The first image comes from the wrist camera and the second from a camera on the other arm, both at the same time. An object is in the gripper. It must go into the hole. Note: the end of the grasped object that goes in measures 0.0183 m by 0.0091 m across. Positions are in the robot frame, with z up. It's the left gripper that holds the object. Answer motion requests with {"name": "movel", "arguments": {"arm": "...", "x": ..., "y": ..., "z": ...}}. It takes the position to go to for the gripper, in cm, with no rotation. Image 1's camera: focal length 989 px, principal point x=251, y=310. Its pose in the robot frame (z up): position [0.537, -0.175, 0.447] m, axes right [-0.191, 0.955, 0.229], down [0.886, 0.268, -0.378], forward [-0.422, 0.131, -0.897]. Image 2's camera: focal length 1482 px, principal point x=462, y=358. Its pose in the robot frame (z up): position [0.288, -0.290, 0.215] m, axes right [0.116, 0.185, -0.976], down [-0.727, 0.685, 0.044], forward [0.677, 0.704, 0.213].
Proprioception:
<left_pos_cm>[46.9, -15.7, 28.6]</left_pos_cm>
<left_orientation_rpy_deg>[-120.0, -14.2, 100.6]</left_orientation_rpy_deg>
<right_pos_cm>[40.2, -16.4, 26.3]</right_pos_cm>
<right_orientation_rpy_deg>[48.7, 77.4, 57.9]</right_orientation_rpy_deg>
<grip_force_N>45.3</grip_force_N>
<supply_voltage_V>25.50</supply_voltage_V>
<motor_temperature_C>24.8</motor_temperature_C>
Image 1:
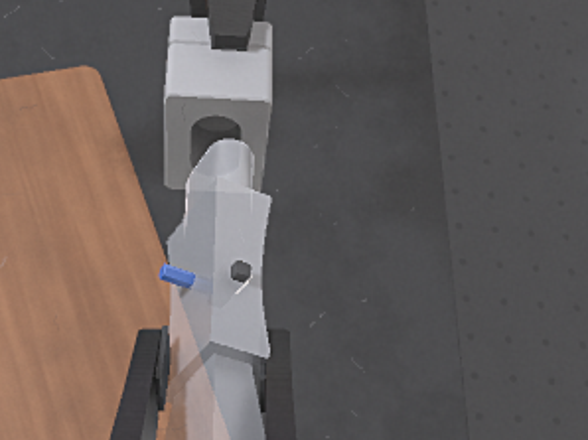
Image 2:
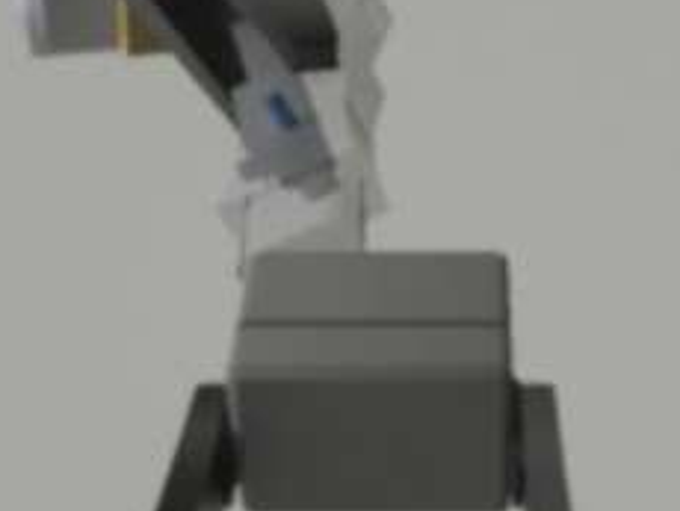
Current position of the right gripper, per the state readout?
[40.2, -16.4, 26.3]
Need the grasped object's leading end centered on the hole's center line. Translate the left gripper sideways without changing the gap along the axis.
{"name": "movel", "arguments": {"arm": "left", "x": 47.0, "y": -15.6, "z": 27.5}}
